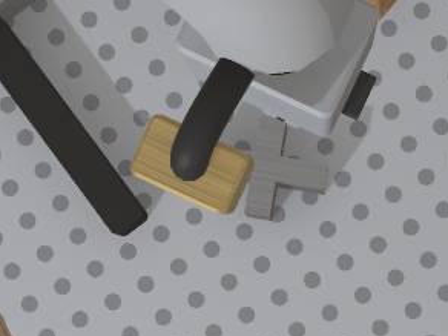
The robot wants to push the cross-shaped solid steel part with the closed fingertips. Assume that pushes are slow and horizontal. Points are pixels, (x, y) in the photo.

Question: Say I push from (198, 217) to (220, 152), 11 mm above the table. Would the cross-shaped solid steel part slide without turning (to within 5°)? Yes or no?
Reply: No

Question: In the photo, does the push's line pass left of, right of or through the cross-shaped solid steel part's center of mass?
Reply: Left of it

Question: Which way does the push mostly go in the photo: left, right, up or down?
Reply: up
